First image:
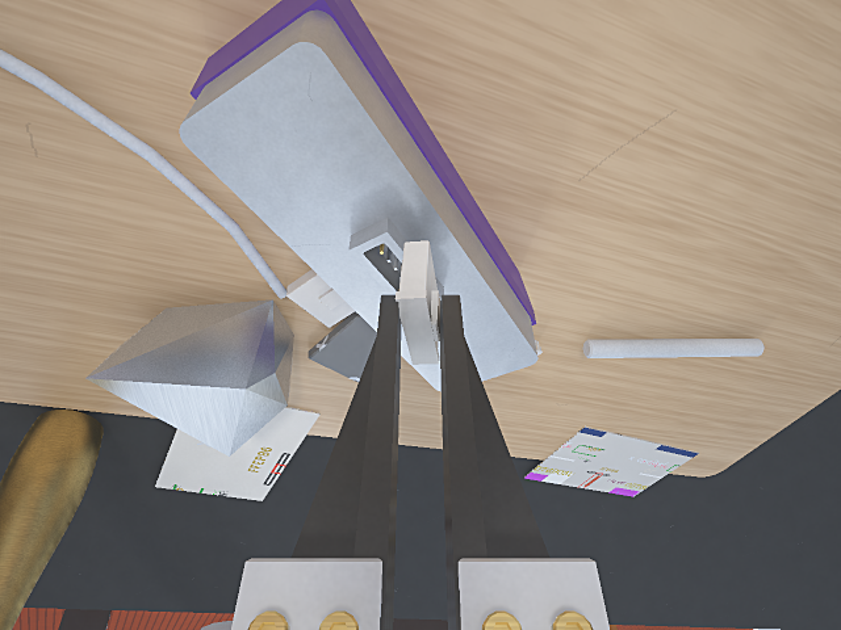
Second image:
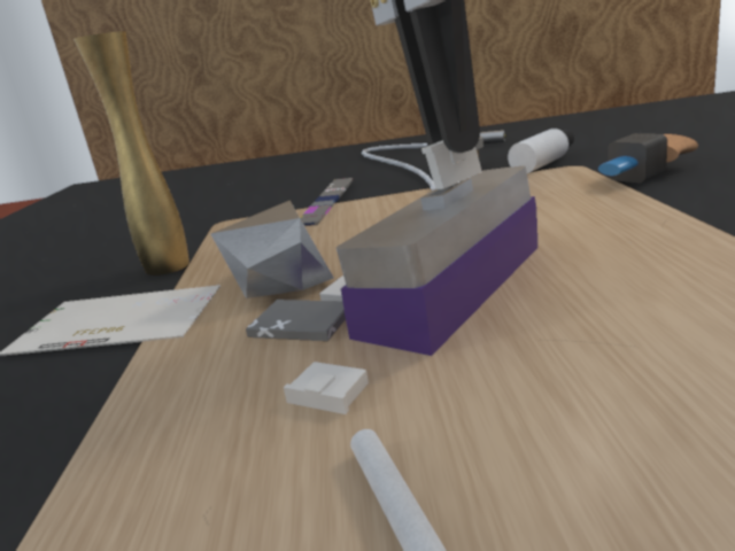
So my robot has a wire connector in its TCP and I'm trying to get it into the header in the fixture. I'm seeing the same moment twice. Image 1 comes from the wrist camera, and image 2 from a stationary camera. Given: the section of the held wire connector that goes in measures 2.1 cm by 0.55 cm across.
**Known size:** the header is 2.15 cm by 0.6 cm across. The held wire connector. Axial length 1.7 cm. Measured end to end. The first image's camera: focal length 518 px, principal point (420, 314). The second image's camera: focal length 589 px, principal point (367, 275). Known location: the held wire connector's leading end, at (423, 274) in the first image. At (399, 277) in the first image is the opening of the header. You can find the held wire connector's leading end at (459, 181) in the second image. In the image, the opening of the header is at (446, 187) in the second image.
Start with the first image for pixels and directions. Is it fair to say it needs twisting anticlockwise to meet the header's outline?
Yes
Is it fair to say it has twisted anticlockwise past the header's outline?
No
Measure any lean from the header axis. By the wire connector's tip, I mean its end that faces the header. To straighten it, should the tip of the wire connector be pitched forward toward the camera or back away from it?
The tip should be pitched back away from the camera.
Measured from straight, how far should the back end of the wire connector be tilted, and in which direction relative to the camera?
2°, toward the camera
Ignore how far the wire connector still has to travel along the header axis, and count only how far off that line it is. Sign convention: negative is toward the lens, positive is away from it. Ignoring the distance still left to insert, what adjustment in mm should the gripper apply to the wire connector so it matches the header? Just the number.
3
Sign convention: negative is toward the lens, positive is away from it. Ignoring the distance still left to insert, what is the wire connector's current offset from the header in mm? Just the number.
-3
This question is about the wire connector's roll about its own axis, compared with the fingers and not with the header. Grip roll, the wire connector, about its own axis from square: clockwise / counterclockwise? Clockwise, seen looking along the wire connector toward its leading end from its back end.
counterclockwise
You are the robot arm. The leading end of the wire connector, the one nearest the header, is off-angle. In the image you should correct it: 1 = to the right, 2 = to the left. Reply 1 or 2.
2
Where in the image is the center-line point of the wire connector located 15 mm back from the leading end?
(419, 325)
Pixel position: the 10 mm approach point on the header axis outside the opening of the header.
(397, 308)
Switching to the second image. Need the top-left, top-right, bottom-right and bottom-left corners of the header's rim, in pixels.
(427, 196), (451, 181), (464, 180), (440, 194)
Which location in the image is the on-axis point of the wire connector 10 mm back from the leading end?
(452, 157)
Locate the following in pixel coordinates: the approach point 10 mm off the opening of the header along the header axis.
(441, 164)
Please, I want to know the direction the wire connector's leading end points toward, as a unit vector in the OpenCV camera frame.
[0.30, 0.92, 0.26]
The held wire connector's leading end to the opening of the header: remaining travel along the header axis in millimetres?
2 mm
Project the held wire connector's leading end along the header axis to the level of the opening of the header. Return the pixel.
(460, 186)
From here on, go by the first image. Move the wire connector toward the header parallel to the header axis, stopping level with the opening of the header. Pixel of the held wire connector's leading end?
(423, 267)
